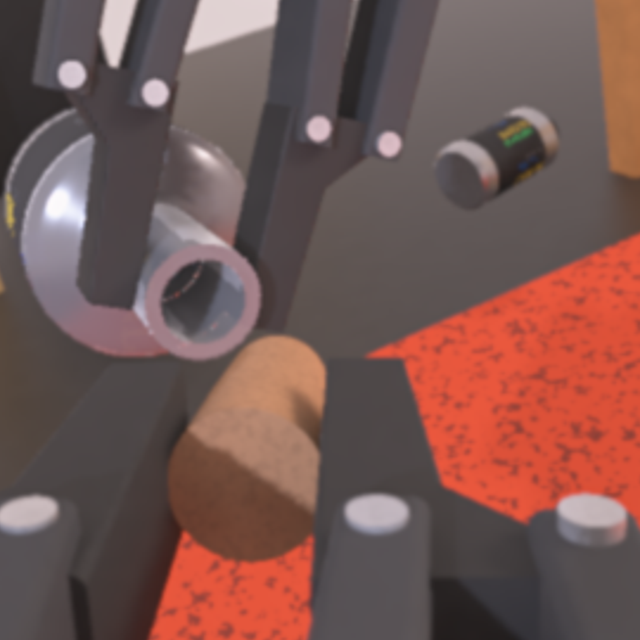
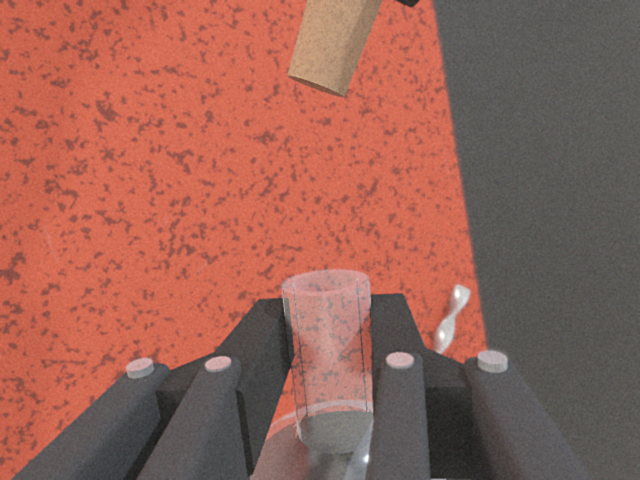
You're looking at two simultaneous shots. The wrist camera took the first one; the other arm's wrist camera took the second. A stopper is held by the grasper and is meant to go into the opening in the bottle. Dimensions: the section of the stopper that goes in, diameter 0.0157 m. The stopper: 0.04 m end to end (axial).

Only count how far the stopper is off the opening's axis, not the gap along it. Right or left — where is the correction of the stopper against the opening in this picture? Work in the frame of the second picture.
Left
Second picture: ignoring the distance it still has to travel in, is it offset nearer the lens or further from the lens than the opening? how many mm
nearer the lens, 0.9 mm
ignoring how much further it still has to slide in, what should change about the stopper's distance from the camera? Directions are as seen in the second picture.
make it farther
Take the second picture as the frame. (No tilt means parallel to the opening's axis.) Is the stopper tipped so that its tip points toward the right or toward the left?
Its tip points toward the left.
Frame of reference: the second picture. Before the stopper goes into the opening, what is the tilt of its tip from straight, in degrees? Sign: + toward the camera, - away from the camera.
-3°
